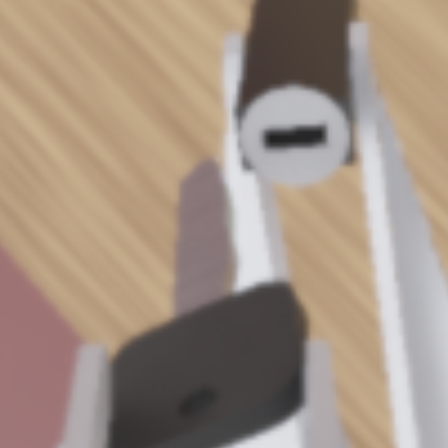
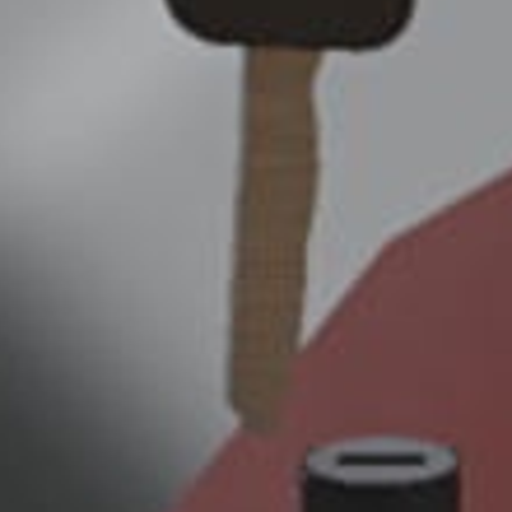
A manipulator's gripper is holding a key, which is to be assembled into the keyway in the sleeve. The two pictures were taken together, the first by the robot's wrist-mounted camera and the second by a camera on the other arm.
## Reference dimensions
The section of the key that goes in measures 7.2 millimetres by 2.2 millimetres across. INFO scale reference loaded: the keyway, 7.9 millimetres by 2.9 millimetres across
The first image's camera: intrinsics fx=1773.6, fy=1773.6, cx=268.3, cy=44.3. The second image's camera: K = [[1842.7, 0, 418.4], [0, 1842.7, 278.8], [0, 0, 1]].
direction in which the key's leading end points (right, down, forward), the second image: [-0.08, 0.97, 0.22]
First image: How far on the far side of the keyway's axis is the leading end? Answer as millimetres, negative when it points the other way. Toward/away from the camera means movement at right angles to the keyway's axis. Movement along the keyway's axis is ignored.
4.1
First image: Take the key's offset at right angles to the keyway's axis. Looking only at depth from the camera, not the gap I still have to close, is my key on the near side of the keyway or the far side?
It's on the far side.
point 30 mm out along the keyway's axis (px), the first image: (282, 262)
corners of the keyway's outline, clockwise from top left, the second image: (337, 455), (425, 455), (425, 464), (336, 464)
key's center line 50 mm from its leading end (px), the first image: (205, 411)
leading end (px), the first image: (210, 166)
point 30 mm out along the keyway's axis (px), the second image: (379, 123)
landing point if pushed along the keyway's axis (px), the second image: (264, 465)
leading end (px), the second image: (263, 433)
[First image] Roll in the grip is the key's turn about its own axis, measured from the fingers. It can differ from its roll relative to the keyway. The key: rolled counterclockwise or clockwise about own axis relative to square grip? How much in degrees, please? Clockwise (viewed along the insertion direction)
counterclockwise, 25°
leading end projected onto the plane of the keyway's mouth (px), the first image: (212, 155)
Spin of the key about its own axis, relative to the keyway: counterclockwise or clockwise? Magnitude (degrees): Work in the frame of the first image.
counterclockwise, 19°
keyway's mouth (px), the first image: (294, 137)
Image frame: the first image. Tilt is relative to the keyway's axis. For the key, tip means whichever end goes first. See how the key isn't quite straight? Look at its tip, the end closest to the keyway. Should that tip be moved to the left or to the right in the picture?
Right
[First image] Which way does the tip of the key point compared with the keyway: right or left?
Left
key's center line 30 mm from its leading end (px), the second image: (284, 93)
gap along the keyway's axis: 2.9 mm
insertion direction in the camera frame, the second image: [0.00, 0.98, 0.20]
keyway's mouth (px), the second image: (381, 459)
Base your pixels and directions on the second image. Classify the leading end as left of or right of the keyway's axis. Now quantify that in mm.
left, 10.3 mm
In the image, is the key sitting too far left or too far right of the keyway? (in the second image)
Left
